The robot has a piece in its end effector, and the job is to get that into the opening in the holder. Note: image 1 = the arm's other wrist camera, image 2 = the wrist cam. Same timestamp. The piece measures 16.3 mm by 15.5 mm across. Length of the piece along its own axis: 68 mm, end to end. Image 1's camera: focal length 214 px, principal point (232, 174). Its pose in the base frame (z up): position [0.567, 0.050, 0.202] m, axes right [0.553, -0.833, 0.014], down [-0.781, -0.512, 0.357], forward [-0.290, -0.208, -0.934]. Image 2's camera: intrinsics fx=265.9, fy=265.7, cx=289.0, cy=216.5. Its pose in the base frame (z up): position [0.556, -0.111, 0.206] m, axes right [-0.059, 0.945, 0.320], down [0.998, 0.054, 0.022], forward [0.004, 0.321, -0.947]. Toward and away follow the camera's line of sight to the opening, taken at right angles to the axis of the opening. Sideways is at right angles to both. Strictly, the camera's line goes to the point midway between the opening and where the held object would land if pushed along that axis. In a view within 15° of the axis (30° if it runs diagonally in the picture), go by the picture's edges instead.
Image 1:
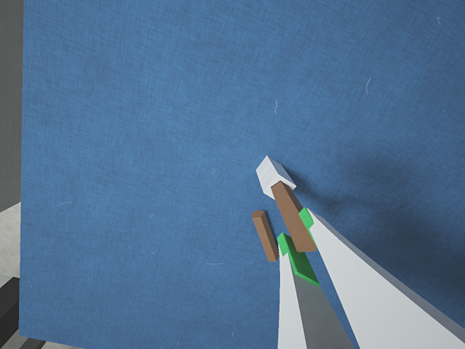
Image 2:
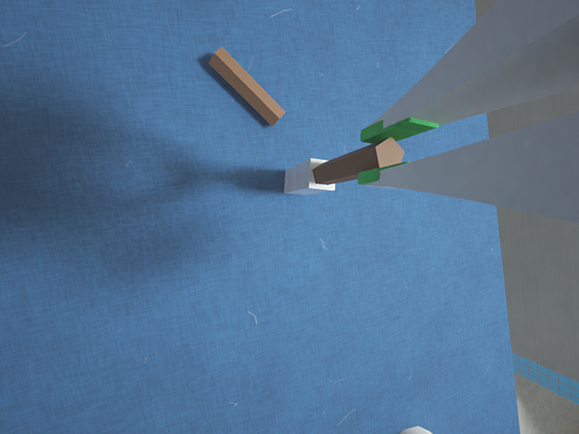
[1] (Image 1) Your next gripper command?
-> It's lined up and straight, so guide it straight in.
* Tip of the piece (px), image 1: (280, 190)
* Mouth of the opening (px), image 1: (279, 189)
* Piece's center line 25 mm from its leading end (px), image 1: (287, 204)
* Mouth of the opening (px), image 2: (322, 174)
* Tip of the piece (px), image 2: (323, 174)
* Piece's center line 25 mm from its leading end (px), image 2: (342, 169)
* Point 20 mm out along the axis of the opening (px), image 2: (336, 170)
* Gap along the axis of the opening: 2 mm
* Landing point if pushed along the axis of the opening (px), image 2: (323, 174)
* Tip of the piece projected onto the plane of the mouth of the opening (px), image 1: (279, 189)
